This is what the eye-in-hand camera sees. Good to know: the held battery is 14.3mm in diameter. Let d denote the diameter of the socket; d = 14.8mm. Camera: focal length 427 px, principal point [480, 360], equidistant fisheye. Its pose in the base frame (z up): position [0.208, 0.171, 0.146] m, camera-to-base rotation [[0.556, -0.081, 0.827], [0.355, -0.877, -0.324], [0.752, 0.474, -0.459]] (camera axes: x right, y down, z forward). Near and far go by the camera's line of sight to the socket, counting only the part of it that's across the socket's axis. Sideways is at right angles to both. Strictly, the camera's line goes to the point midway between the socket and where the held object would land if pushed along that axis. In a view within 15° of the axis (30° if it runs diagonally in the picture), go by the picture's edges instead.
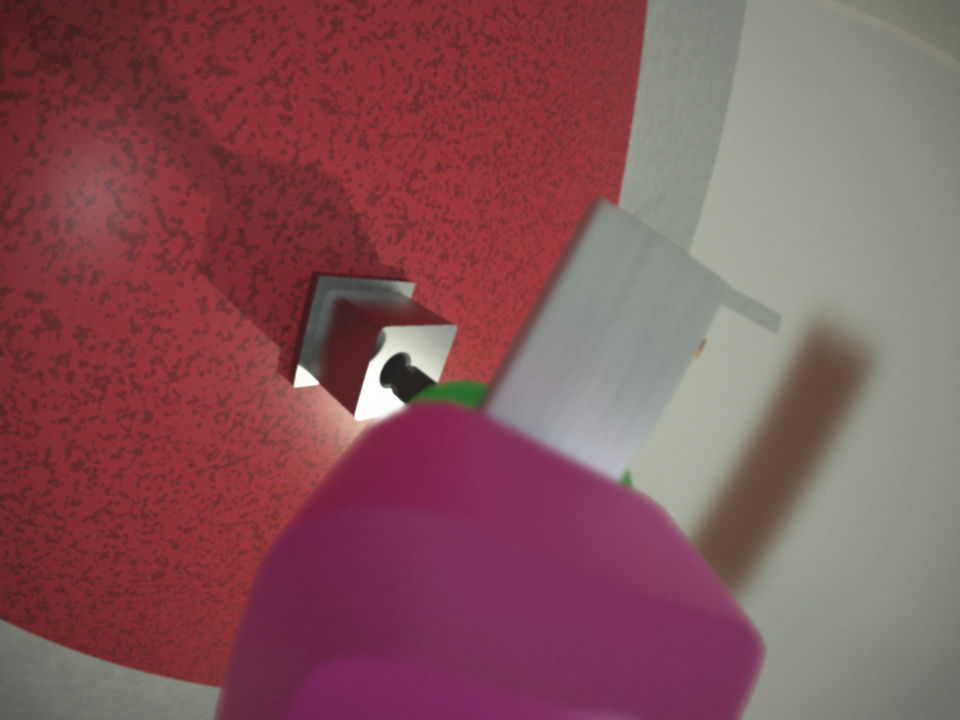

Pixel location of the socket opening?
[395, 370]
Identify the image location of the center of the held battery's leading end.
[405, 381]
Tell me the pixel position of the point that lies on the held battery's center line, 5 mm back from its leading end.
[412, 387]
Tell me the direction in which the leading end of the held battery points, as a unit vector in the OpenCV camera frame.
[-0.64, -0.40, 0.66]
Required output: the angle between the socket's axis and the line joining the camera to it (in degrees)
54°
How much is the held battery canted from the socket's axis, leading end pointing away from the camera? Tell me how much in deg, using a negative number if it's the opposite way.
14
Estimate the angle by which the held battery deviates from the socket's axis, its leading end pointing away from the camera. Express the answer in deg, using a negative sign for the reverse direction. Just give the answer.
14
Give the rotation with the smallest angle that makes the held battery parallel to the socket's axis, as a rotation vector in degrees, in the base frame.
[5, 13, 0]
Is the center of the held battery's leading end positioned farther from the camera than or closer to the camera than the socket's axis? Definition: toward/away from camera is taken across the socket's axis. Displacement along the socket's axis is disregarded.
Closer
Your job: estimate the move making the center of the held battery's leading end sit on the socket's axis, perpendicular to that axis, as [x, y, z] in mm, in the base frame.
[3.2, -0.9, 0.0]
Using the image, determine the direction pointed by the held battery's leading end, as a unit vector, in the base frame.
[0.22, -0.09, -0.97]
